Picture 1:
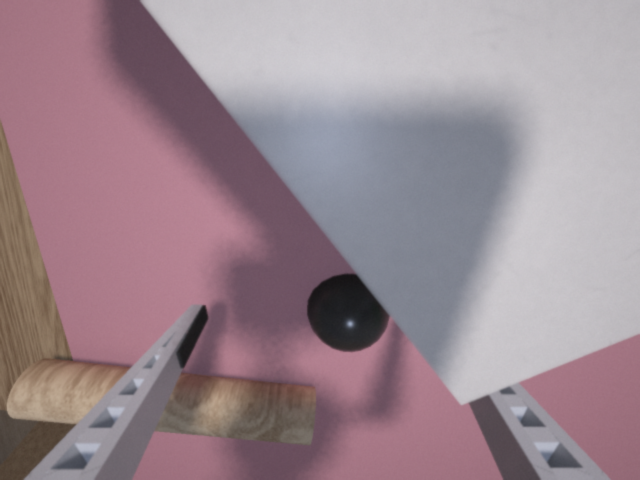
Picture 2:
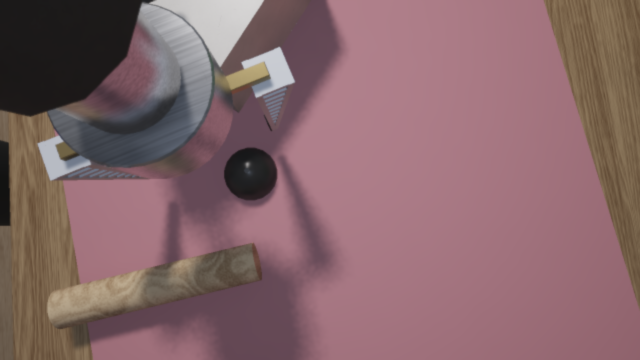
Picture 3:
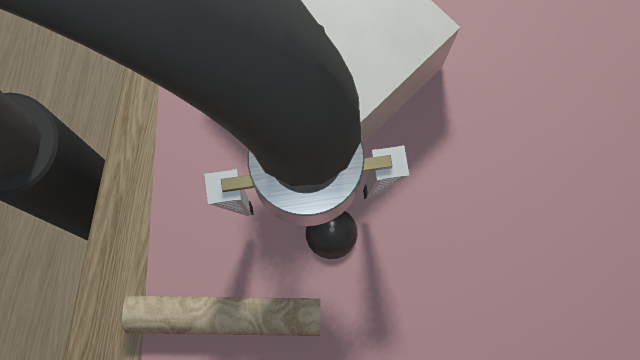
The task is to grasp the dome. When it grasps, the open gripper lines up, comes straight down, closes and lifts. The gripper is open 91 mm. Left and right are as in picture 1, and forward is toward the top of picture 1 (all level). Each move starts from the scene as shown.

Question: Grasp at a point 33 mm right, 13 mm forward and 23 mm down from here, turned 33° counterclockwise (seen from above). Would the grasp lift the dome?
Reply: No

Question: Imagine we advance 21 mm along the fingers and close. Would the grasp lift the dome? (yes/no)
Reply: no
